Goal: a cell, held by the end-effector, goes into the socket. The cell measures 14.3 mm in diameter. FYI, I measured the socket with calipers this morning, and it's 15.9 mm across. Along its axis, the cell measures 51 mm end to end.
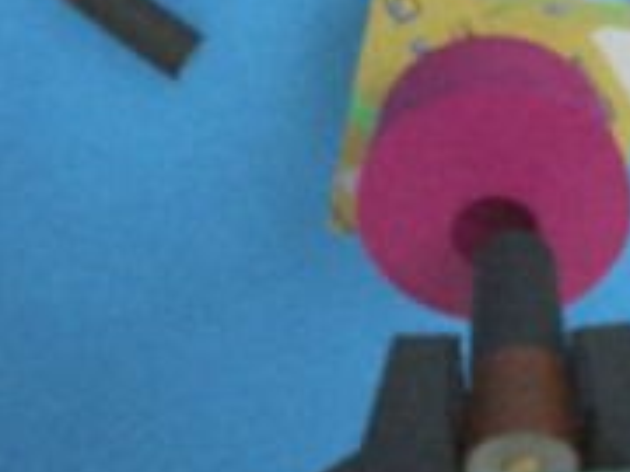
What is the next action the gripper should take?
Shift the cell 3.1 mm left and 2.6 mm closer to the camera. Then slide it straight in.
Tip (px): (515, 262)
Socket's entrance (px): (495, 233)
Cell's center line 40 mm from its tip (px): (520, 416)
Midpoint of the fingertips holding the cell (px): (517, 372)
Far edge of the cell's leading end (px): (517, 294)
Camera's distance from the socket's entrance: 15.3 cm
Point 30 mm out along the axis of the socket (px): (500, 330)
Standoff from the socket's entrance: 6.3 mm
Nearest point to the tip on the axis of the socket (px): (496, 251)
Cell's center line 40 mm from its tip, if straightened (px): (530, 412)
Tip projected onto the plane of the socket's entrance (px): (513, 244)
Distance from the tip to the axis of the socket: 4.0 mm
